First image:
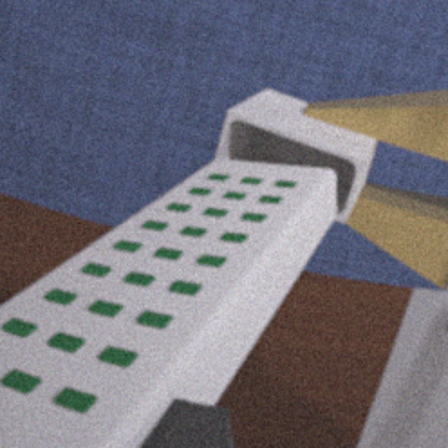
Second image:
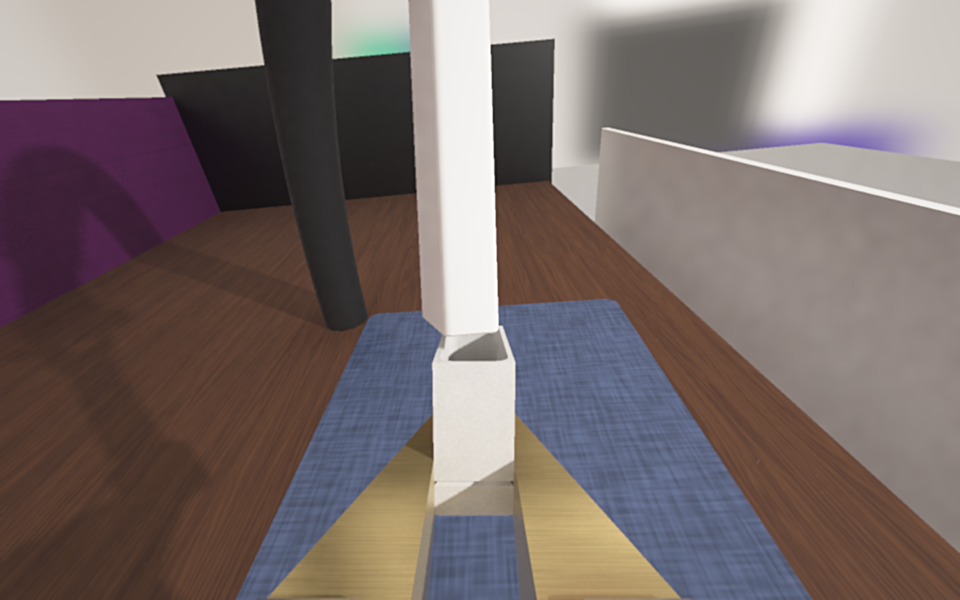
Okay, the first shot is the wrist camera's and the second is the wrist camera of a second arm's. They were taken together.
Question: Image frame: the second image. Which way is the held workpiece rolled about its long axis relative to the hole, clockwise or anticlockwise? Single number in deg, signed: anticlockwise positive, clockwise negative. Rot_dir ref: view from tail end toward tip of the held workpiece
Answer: +17
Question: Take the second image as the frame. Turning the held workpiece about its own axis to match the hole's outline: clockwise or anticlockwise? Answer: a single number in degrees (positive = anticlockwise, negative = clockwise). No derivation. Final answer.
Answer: -17
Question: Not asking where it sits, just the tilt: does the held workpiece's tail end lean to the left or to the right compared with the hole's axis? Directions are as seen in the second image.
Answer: Left
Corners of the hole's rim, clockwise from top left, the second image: [449, 326], [498, 326], [509, 361], [438, 361]
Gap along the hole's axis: 5.1 mm
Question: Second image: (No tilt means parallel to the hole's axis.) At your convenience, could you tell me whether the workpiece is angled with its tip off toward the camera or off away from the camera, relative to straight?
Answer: Toward
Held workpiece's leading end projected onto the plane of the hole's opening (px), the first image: [278, 183]
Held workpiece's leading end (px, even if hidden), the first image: [273, 189]
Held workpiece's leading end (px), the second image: [455, 323]
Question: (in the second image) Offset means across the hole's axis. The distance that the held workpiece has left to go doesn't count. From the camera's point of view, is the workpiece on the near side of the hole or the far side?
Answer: The far side.
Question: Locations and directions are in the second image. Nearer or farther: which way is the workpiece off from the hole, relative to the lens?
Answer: Farther
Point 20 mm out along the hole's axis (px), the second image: [473, 275]
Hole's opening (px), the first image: [285, 167]
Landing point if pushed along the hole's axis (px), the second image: [455, 340]
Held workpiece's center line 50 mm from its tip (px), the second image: [449, 156]
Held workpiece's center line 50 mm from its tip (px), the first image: [202, 260]
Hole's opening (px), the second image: [473, 340]
